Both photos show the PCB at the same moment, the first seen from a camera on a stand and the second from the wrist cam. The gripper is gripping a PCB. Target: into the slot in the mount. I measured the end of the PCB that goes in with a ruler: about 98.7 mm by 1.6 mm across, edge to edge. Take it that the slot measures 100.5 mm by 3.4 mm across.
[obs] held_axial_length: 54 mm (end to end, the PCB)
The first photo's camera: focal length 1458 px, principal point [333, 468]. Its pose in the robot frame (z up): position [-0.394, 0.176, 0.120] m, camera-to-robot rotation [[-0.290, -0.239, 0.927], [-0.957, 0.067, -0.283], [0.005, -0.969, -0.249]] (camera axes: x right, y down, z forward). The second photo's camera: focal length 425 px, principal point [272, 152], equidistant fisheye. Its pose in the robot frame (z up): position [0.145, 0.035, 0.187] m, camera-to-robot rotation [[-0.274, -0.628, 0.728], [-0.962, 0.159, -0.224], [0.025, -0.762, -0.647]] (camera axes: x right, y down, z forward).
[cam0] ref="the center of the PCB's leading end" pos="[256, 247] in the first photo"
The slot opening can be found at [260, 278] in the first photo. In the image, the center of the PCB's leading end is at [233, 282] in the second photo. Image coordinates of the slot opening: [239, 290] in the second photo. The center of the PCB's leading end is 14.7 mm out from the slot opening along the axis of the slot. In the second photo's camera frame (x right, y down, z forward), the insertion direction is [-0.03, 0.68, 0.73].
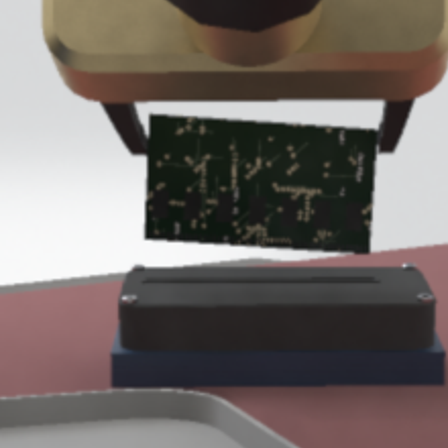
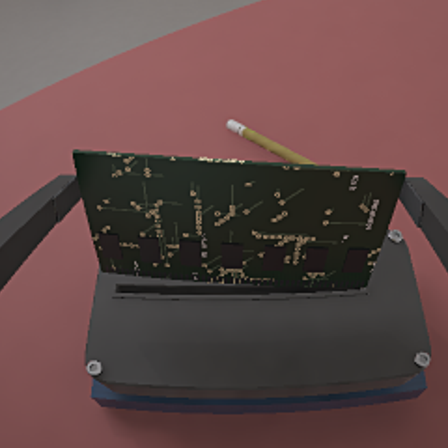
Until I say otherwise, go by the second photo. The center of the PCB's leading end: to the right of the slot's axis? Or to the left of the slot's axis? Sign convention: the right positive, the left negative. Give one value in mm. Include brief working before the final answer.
Leading end at [233, 282], slot at [239, 290]
Gap along the axis ≈ 14.7 mm
Pushed straight in, it lands at [235, 298]
Its miss has a component of 4.8 px to the left
Scale that way ≈ 2.54 px/mm
Offset = 4.8 / 2.54 = 1.9 mm
So: -1.9
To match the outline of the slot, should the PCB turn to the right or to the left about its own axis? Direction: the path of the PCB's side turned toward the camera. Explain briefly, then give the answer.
Across its leading end, its midline runs from [108, 271] to [359, 286]
Matched to the slot, that would run from [107, 275] to [358, 282]
So it's rolled about 2° to the left
So: Right
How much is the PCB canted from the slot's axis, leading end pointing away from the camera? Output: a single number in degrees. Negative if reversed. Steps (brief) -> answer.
If it were straight, the PCB would be seen about 25° from end-on
It's seen about 38° from end-on
Its back end leans 38 - 25 = 13° further from the camera, so its leading end points nearer to the camera
So: -13
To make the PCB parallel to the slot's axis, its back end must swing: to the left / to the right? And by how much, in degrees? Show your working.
Leading end at [233, 282]
50 mm back along its center line: [237, 172]
If it were straight, that would be at [224, 202]
The difference has a component of 15.6 px to the right
At about 3.63 px/mm, that's 15.6 / 3.63 = 4.3 mm
Its back end leans asin(4.3 / 50) = 5° that way, so its leading end points to the left
So: 5° left
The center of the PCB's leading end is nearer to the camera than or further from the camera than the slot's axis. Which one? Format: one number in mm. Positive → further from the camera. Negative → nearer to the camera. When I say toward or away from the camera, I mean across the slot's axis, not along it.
-3.2
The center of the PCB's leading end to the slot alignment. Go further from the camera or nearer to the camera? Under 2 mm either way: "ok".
Further
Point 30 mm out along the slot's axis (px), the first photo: [260, 211]
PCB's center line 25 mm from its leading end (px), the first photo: [260, 189]
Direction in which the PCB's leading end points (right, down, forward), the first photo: [-0.06, 0.99, 0.14]
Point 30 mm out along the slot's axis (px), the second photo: [236, 254]
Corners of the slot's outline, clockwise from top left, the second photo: [119, 284], [360, 281], [362, 289], [118, 292]
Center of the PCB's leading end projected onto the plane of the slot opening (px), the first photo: [257, 280]
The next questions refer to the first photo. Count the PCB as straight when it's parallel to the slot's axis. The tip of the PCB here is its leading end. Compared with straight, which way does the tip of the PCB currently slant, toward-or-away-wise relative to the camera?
Toward the camera
